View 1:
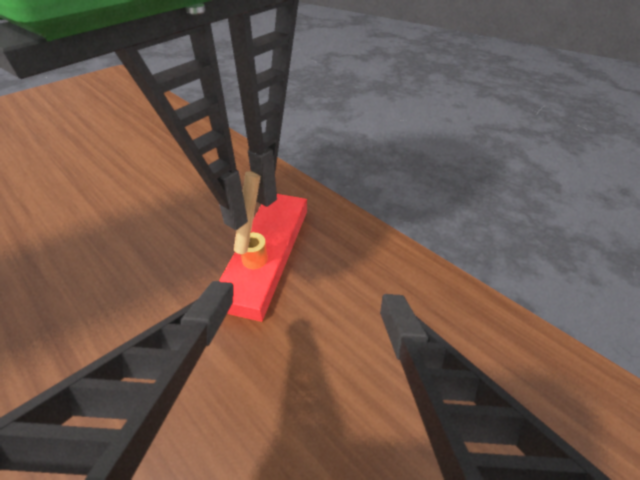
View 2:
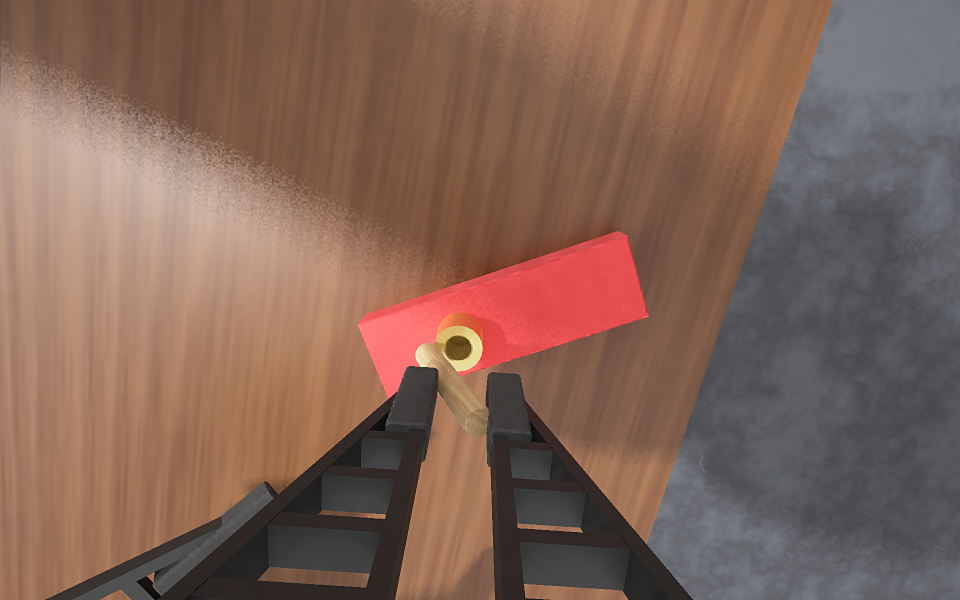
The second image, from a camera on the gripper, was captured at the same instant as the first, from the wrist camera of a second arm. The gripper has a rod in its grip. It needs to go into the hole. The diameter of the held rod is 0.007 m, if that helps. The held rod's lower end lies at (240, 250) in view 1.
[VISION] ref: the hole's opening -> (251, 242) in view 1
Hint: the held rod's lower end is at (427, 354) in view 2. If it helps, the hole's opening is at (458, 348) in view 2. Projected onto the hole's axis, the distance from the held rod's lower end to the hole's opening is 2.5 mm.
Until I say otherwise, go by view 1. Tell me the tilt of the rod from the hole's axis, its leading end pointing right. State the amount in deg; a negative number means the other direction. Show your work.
Leading end at (240, 250)
30 mm back along its center line: (249, 197)
If it were straight, that would be at (231, 206)
The difference has a component of 19.5 px right
At about 2.19 px/mm, that's 19.5 / 2.19 = 8.9 mm
Its tail end leans asin(8.9 / 30) = 17° that way, so its leading end points left
=> -17
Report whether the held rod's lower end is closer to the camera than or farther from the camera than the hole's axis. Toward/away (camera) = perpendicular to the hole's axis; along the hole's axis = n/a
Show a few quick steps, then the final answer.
View 1: leading end at (240, 250), hole at (251, 242)
View 2: leading end at (427, 354), hole at (458, 348)
Let g be the gap along the axis, d the offset away from view 1's camera, and s the offset to the right in view 1
s ≈ -6.3 mm
In view 1 it looks -3.0 mm out along the axis: 0.69 g + 0.72 d + 0.02 s = -3.0
In view 2 it looks 2.6 mm out along the axis: 0.34 g - 0.78 d + 0.53 s = 2.6
Solving: g = 2.6 mm, d = -6.5 mm
=> Closer
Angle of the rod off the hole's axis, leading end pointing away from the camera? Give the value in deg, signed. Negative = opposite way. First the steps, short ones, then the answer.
If it were straight, the rod would be seen about 43° from end-on
It's seen about 57° from end-on
Its tail end leans 57 - 43 = 14° farther from the camera, so its leading end points closer to the camera
=> -14
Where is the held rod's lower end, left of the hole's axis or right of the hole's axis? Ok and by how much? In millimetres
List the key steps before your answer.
Leading end at (240, 250), hole at (251, 242)
Gap along the axis ≈ 2.5 mm
Pushed straight in, it lands at (241, 253)
Its miss has a component of 12.2 px left
Scale that way ≈ 1.93 px/mm
Offset = 12.2 / 1.93 = 6.3 mm
=> 6.3 mm left
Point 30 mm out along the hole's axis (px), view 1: (243, 199)
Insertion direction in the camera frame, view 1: [-0.02, 0.69, 0.73]
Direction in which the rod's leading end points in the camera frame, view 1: [-0.24, 0.85, 0.47]
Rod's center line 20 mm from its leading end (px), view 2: (448, 382)
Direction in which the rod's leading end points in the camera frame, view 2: [-0.37, -0.27, 0.89]
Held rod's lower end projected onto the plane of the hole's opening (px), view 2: (427, 351)
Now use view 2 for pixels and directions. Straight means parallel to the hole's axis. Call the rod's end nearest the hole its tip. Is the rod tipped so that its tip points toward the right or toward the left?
Its tip points toward the left.
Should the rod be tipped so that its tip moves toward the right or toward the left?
Its tip should move toward the right.
